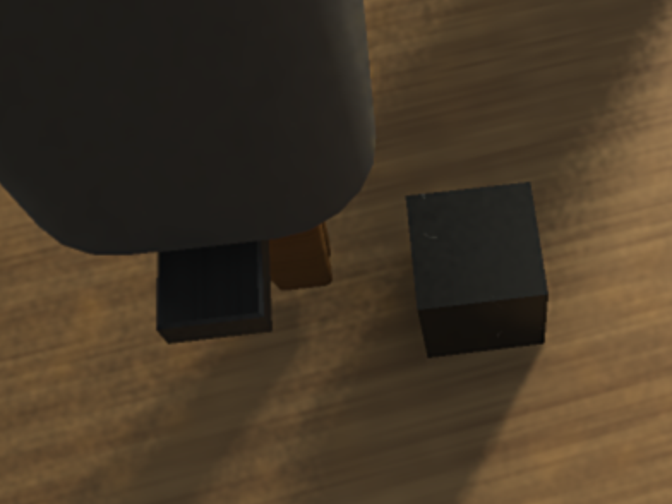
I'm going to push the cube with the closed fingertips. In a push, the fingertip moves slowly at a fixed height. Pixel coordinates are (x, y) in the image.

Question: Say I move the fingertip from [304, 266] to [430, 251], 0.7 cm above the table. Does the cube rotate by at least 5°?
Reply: Yes
